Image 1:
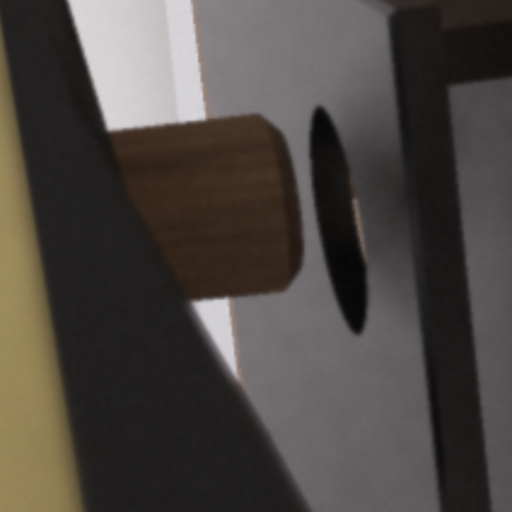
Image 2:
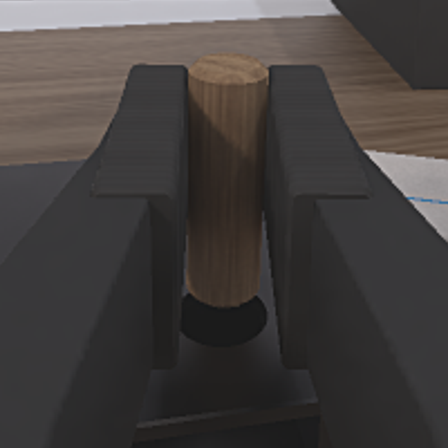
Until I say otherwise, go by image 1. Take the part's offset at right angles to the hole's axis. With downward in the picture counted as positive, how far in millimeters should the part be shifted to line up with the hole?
+2 mm

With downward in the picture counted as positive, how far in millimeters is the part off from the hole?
-2 mm

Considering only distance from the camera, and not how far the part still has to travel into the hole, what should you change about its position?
Move it closer to the camera

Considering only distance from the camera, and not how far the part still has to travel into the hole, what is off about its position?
It is too far from the camera
